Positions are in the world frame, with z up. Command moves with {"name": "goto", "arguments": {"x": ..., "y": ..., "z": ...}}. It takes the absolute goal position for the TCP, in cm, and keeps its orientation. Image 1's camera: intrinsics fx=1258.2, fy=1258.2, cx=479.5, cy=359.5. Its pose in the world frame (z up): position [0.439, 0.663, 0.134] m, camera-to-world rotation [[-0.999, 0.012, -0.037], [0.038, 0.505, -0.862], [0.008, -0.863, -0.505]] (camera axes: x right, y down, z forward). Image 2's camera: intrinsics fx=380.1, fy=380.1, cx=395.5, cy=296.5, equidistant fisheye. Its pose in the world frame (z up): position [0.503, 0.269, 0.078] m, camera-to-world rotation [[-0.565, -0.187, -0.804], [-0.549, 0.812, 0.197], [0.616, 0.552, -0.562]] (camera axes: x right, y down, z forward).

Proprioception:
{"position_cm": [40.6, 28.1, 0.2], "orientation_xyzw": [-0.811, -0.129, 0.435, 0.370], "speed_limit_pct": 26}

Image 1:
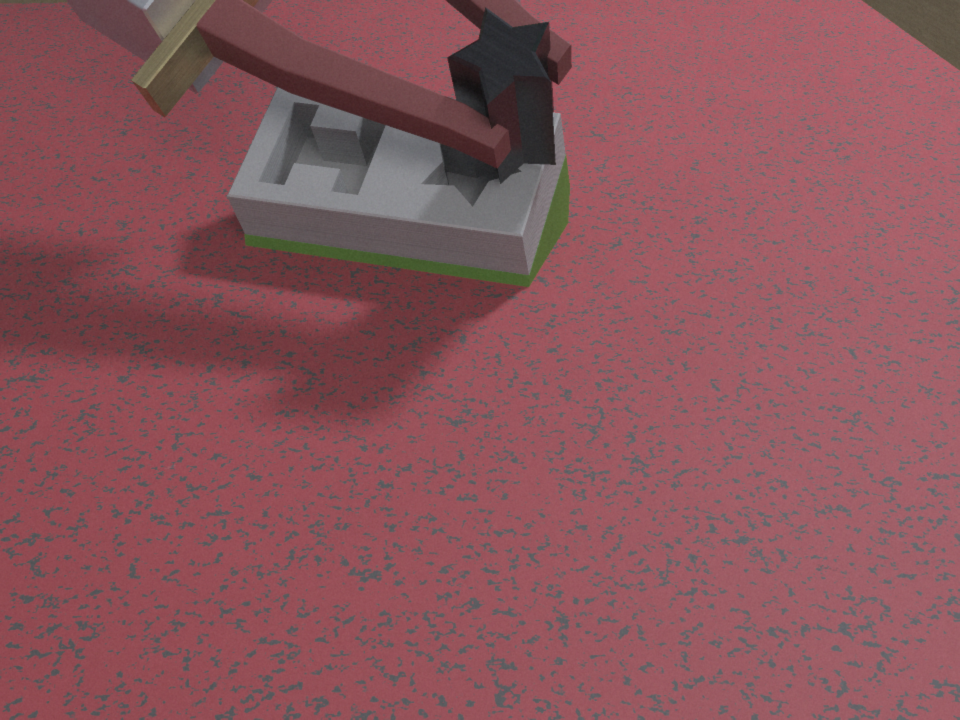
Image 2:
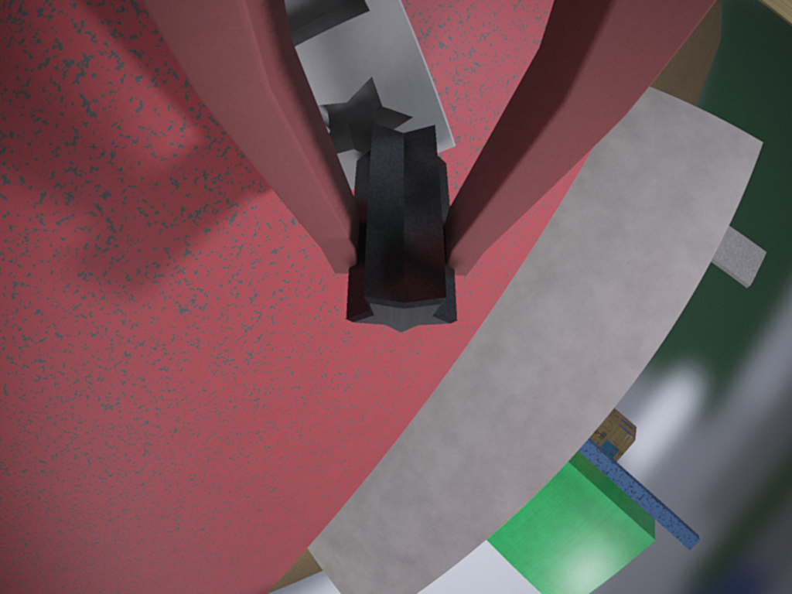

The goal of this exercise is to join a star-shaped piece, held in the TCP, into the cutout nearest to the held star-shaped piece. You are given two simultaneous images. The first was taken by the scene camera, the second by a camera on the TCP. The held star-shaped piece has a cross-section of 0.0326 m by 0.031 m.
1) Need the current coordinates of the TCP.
[40.6, 28.1, 0.2]

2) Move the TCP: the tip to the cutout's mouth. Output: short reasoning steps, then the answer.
Now at [40.6, 28.1, 0.2]
Move by [1.5, 0.1, -0.8]
x: 40.6 + 1.5 = 42.1
y: 28.1 + 0.1 = 28.2
z: 0.2 - 0.8 = -0.6
=> {"name": "goto", "arguments": {"x": 42.1, "y": 28.2, "z": -0.6}}
